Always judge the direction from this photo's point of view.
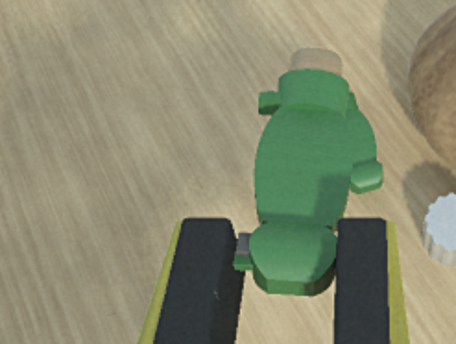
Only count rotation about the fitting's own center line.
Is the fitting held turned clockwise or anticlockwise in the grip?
clockwise
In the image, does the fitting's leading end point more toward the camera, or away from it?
away
